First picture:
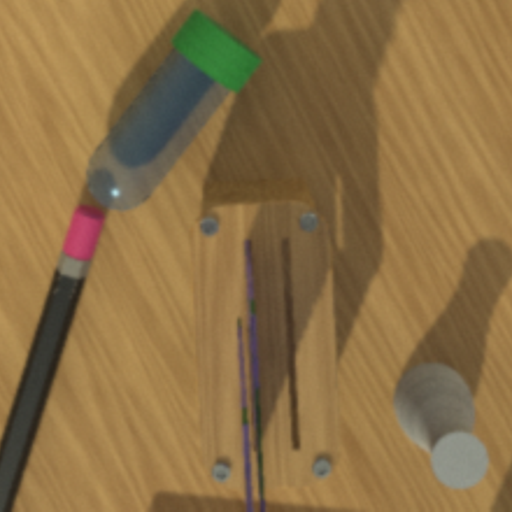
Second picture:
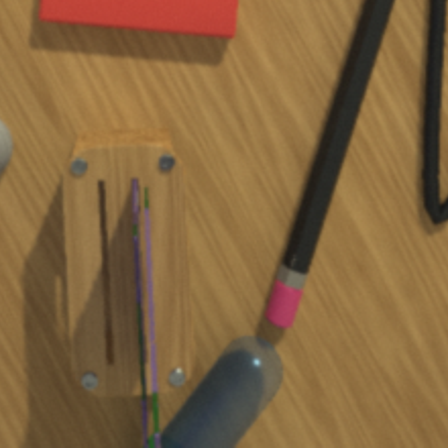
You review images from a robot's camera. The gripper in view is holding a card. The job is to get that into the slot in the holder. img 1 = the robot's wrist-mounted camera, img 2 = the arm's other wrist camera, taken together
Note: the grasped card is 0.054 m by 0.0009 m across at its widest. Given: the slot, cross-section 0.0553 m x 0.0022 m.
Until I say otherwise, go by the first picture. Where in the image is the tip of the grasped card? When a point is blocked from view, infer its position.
(245, 442)
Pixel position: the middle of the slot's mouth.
(290, 343)
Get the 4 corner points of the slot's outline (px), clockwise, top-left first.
(281, 238), (289, 238), (300, 449), (291, 449)
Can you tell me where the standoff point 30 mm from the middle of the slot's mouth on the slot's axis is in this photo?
(300, 396)
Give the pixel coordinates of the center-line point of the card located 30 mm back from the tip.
(247, 489)
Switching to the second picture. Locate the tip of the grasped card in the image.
(150, 283)
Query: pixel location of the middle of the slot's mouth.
(105, 272)
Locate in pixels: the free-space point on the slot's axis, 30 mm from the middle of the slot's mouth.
(102, 314)
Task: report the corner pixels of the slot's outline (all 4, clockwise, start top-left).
(97, 180), (104, 180), (114, 364), (106, 364)
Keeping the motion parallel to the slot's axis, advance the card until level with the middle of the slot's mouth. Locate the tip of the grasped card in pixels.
(148, 242)
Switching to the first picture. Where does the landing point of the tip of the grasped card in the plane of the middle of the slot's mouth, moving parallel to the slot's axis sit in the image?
(242, 378)
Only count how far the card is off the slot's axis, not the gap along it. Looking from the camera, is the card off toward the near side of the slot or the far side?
Far side
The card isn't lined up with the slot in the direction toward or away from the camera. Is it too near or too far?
Too far
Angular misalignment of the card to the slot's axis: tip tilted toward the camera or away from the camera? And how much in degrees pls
away, 10.6°
